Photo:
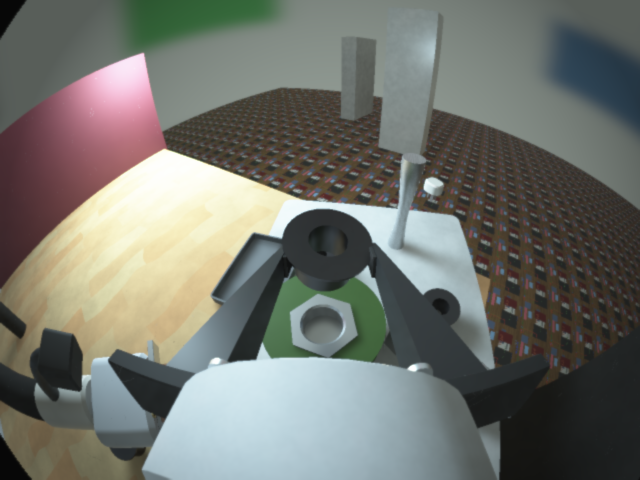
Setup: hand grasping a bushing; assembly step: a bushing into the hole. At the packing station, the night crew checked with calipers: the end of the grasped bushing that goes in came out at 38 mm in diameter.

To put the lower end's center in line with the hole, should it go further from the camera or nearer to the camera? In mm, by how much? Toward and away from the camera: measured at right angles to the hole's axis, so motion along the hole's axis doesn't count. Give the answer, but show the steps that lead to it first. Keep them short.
Lower end at (323, 265), hole at (322, 323)
Gap along the axis ≈ 90.0 mm
Pushed straight in, it lands at (327, 325)
Its miss has a component of 1.7 px nearer to the camera
Scale that way ≈ 0.95 px/mm
Offset = 1.7 / 0.95 = 1.8 mm
Final answer: further, 1.8 mm
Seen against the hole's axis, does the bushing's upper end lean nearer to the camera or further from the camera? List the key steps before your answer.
Lower end at (323, 265)
20 mm back along its center line: (327, 245)
If it were straight, that would be at (322, 243)
The difference has a component of 2.5 px nearer to the camera
At about 1.26 px/mm, that's 2.5 / 1.26 = 2.0 mm
Its upper end leans asin(2.0 / 20) = 6° that way, so its lower end points further from the camera
Final answer: nearer
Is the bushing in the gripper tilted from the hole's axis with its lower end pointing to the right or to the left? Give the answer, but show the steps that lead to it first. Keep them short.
Lower end at (323, 265)
20 mm back along its center line: (327, 245)
If it were straight, that would be at (322, 243)
The difference has a component of 4.9 px to the right
At about 1.75 px/mm, that's 4.9 / 1.75 = 2.8 mm
Its upper end leans asin(2.8 / 20) = 8° that way, so its lower end points to the left
Final answer: left
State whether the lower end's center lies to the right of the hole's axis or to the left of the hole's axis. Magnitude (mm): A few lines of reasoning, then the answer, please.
Lower end at (323, 265), hole at (322, 323)
Gap along the axis ≈ 90.0 mm
Pushed straight in, it lands at (327, 325)
Its miss has a component of 4.4 px to the right
Scale that way ≈ 1.07 px/mm
Offset = 4.4 / 1.07 = 4.1 mm
Final answer: right, 4.1 mm
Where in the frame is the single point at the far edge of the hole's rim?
(321, 306)
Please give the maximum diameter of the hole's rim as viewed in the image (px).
41 px
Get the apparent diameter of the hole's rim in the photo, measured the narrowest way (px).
37 px
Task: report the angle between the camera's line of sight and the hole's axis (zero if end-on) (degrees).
25°
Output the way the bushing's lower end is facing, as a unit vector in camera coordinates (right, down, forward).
[-0.15, 0.65, 0.75]
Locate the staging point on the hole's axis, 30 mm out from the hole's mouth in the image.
(321, 308)
